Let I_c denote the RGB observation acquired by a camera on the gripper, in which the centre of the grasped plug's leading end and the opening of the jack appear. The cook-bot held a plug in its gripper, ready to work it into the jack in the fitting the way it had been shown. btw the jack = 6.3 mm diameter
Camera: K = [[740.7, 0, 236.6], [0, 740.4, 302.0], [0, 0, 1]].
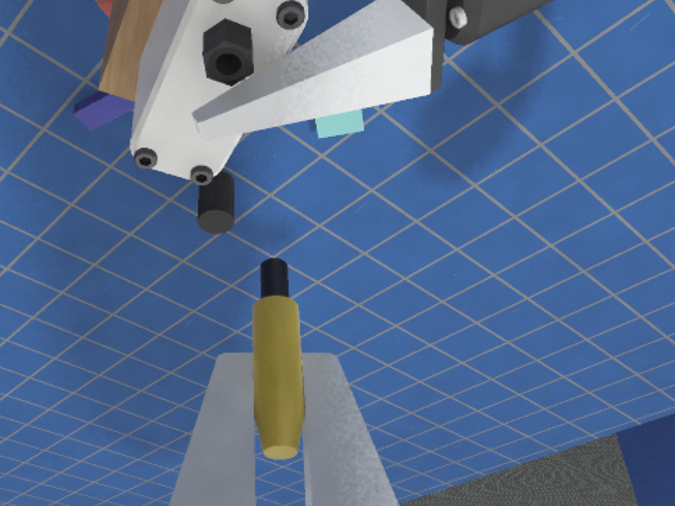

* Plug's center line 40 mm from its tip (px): x=280, y=450
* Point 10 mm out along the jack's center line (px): x=228, y=91
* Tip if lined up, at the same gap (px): x=226, y=253
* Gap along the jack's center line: 58 mm
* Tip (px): x=273, y=263
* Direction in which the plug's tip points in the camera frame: [0.00, -0.82, 0.57]
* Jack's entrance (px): x=228, y=64
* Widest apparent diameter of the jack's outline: 26 px
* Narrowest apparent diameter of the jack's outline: 21 px
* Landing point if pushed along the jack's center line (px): x=267, y=75
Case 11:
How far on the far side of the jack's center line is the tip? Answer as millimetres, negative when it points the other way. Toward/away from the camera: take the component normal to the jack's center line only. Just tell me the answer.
+3
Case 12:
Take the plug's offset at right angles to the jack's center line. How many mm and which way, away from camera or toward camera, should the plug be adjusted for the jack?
3 mm toward the camera.
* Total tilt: 0°
